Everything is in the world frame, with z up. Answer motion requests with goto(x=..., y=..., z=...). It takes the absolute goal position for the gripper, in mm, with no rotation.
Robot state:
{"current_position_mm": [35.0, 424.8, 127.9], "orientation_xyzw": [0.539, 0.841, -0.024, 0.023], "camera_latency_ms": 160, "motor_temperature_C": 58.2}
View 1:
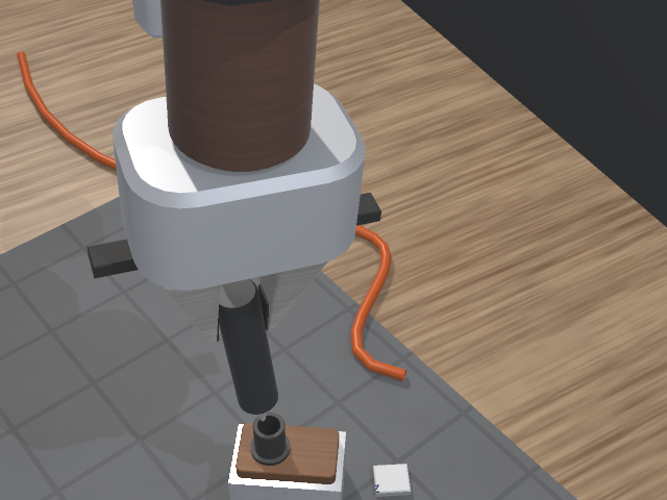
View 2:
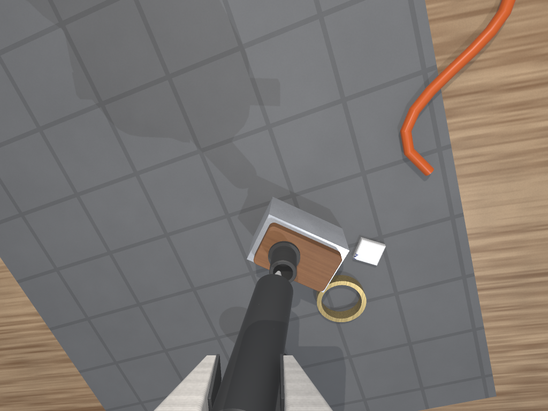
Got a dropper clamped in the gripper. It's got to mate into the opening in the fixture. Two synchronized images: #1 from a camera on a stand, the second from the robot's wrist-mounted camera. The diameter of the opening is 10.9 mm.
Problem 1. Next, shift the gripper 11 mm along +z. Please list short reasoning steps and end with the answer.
Now at [35.0, 424.8, 127.9]
Move by [0.0, 0.0, 11.0]
x: 35.0 + 0.0 = 35.0
y: 424.8 + 0.0 = 424.8
z: 127.9 + 11.0 = 138.9
So: goto(x=35.0, y=424.8, z=138.9)

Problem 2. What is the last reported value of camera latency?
160 ms

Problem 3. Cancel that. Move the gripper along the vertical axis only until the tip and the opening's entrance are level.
goto(x=35.0, y=424.8, z=124.9)
